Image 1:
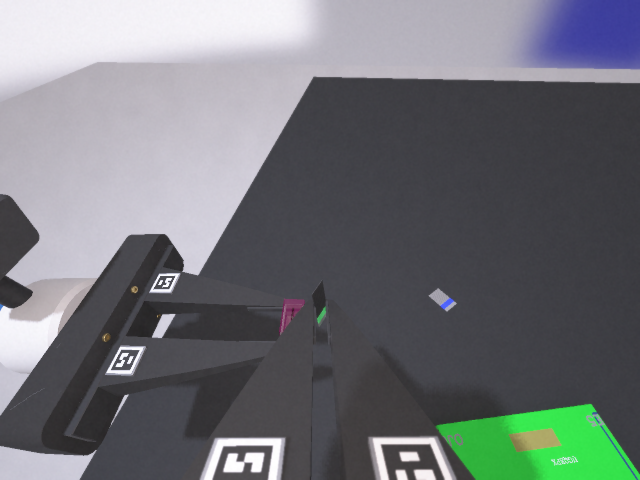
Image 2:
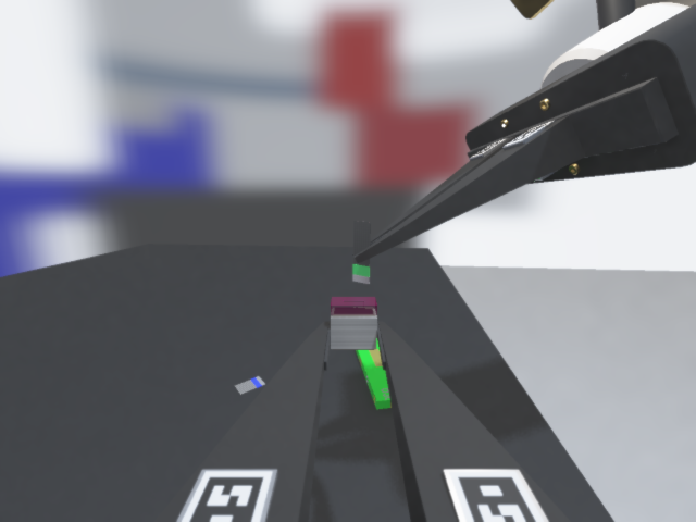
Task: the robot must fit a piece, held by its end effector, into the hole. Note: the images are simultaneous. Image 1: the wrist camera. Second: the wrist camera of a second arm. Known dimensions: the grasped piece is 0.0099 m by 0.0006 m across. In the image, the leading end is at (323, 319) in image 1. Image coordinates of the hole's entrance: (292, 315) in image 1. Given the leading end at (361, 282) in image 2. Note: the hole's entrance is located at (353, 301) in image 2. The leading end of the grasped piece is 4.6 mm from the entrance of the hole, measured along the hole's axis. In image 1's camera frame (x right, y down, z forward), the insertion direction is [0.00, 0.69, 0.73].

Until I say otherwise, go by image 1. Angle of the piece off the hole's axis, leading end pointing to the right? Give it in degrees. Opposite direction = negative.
6
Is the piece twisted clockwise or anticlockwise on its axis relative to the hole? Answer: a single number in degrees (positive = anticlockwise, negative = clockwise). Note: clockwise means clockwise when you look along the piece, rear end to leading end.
-29
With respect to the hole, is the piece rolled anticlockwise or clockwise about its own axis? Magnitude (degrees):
29° clockwise
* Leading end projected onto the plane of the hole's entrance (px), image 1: (323, 323)
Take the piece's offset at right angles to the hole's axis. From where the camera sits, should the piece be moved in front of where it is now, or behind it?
behind
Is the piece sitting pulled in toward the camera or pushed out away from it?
Pulled in toward the camera, 6.9 mm.
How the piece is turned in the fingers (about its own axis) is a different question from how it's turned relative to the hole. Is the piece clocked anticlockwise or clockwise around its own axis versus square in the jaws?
Clockwise
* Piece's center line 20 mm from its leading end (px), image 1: (320, 301)
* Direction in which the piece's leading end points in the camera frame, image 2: [-0.01, 0.96, 0.29]
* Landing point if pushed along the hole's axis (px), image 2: (360, 290)
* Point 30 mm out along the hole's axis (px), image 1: (288, 287)
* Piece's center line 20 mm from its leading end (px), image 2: (361, 247)
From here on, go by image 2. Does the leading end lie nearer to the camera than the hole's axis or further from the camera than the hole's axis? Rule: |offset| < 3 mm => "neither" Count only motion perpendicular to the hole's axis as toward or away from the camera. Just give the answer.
Further
